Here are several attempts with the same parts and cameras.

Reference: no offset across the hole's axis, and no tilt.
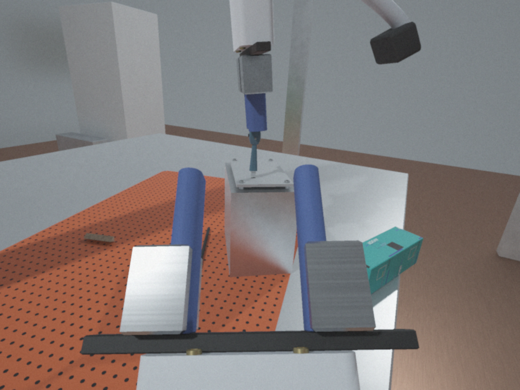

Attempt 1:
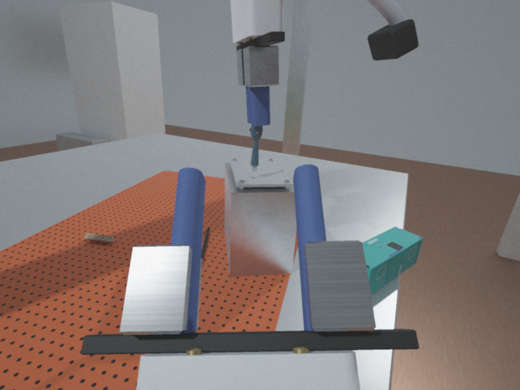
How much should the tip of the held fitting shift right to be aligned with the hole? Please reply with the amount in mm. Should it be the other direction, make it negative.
-0.9
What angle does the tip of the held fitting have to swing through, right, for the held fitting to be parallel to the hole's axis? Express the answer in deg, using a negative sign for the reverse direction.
1
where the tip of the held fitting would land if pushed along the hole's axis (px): [253, 177]

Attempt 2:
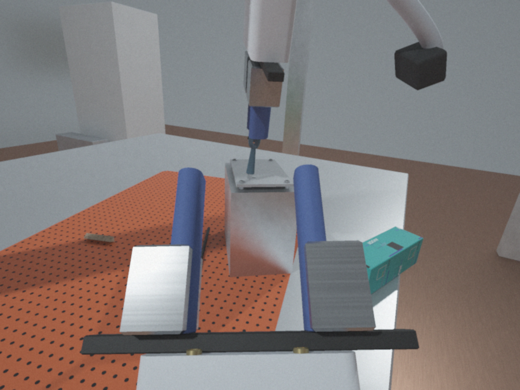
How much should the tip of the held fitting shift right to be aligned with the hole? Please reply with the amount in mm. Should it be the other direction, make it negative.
3.4
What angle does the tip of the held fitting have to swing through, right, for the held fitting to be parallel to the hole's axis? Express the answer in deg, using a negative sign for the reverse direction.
5
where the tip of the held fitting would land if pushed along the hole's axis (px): [249, 179]

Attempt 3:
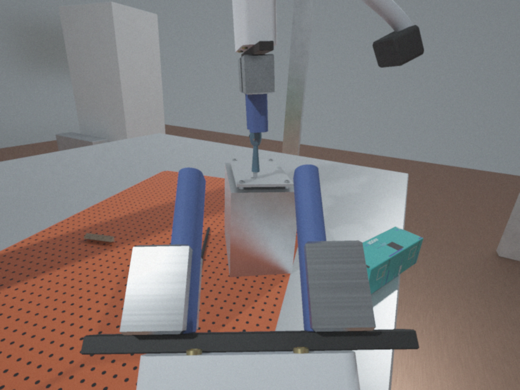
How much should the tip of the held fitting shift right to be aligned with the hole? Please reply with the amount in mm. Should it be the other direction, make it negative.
-2.6
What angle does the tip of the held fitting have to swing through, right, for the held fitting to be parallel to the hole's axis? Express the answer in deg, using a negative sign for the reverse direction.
-2
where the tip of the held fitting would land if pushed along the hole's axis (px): [255, 178]

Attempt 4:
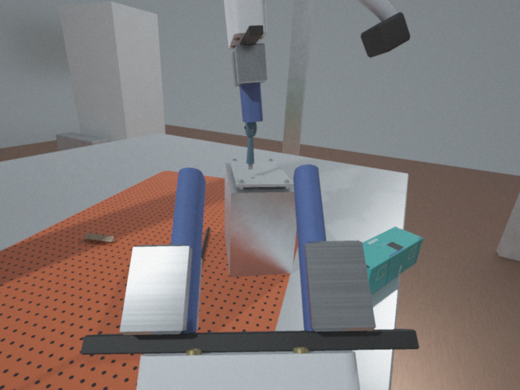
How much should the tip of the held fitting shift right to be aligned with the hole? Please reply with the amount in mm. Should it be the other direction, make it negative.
3.2
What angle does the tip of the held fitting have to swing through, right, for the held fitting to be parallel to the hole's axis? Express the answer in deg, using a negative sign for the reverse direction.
-1
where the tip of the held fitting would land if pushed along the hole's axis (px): [249, 177]

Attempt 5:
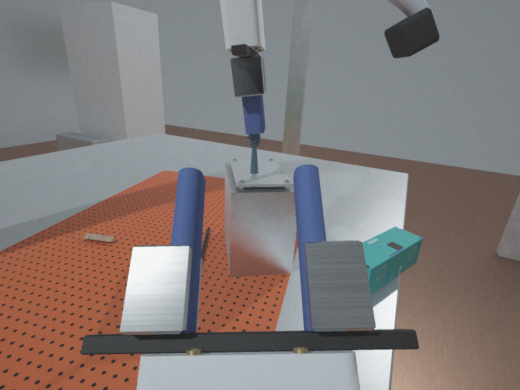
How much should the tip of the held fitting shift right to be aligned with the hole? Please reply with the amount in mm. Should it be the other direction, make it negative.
-1.2
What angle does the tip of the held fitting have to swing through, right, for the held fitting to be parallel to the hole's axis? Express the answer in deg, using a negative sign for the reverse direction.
-2
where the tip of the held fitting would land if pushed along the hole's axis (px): [254, 178]

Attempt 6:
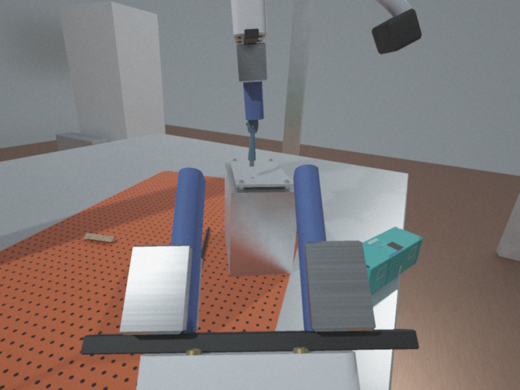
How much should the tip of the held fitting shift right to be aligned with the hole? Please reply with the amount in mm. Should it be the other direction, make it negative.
1.8
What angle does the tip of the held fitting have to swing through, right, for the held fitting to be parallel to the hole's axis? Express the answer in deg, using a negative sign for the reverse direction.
-1
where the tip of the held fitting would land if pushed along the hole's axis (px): [251, 176]

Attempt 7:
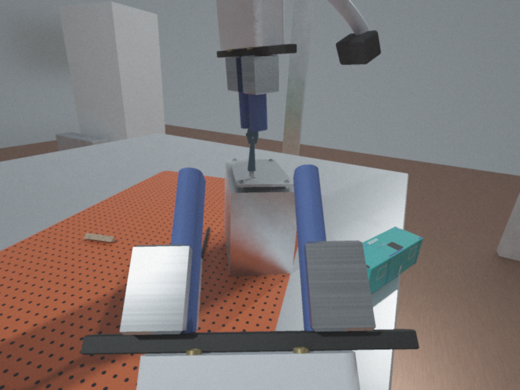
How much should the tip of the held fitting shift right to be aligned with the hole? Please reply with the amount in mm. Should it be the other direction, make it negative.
1.7
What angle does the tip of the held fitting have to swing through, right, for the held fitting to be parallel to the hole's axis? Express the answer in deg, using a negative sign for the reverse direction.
-1
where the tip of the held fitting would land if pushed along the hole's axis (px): [251, 178]
